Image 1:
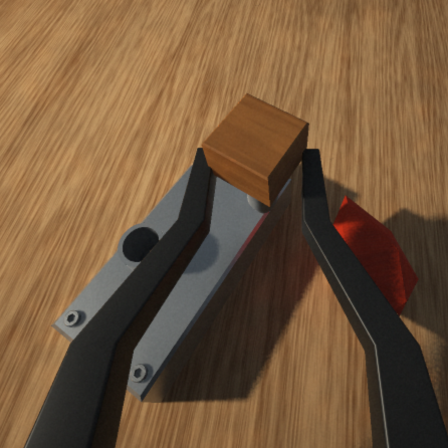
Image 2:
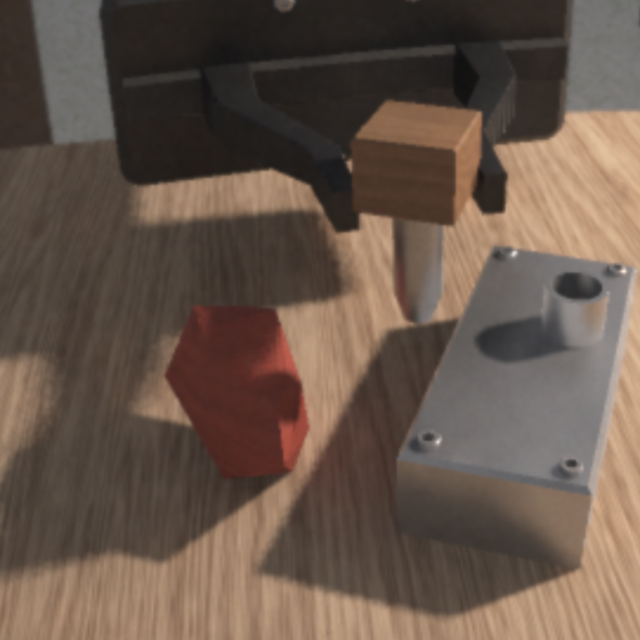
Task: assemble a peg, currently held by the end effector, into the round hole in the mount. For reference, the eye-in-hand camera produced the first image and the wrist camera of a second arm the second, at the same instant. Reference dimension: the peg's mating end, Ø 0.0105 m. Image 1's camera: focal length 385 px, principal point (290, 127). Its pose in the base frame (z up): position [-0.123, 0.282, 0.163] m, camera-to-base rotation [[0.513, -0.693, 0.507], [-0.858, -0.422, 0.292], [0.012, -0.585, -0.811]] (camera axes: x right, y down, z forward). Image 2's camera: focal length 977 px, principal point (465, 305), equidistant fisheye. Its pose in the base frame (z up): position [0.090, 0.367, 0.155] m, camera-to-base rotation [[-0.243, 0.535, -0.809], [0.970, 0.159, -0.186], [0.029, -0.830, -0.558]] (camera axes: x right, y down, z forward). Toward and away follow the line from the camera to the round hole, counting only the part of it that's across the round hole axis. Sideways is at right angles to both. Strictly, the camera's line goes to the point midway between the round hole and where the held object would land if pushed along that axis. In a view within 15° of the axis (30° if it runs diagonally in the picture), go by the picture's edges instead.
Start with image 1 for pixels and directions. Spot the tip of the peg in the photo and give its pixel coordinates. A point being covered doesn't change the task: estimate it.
(263, 204)
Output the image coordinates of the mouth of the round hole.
(140, 244)
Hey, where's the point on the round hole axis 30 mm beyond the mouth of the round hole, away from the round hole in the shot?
(109, 208)
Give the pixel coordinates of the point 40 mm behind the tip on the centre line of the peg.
(257, 141)
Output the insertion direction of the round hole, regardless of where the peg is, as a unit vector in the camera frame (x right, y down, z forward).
[-0.01, 0.58, 0.81]
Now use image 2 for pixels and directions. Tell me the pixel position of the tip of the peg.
(418, 314)
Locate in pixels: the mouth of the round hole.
(577, 285)
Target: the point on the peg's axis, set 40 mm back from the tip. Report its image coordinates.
(418, 144)
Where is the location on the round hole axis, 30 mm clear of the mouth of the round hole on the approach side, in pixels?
(588, 174)
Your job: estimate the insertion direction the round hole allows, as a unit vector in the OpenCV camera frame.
[-0.03, 0.83, 0.56]
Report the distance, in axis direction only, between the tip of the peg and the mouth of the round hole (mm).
7.0 mm
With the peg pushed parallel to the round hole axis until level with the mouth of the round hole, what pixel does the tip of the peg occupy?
(417, 340)
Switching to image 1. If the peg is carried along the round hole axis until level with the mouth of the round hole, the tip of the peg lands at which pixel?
(264, 212)
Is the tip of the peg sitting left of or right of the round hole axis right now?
Right
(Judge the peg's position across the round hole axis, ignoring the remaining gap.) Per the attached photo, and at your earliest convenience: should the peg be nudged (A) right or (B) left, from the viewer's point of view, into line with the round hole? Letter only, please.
B
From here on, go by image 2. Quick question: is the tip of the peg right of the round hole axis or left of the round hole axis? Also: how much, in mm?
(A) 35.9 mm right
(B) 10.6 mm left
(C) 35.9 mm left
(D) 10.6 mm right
C
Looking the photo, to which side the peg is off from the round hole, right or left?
Left
